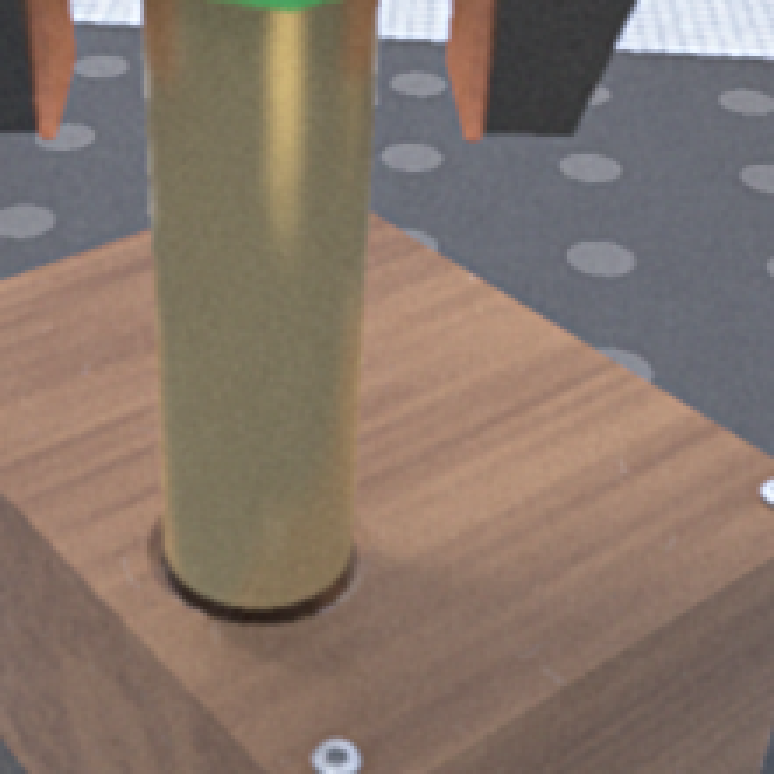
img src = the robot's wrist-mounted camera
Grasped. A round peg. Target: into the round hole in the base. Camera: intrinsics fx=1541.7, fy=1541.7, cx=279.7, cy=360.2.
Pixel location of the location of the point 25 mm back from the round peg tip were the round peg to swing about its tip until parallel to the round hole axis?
[258, 351]
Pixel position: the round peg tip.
[258, 554]
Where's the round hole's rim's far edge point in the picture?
[260, 483]
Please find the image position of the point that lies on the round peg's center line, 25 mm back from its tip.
[259, 356]
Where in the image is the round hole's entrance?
[260, 545]
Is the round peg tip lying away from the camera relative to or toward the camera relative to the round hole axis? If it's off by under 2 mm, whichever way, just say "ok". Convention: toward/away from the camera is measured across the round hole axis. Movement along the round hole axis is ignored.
toward
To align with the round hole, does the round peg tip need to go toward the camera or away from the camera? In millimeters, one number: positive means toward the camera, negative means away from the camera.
-6
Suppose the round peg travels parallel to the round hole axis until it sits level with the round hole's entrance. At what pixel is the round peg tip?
[258, 587]
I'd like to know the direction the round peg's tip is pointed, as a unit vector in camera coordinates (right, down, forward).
[-0.01, 0.80, 0.60]
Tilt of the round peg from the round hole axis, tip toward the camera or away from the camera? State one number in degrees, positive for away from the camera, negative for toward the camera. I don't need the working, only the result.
+2
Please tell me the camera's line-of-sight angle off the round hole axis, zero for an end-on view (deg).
49
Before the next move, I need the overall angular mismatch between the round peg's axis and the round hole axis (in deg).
2
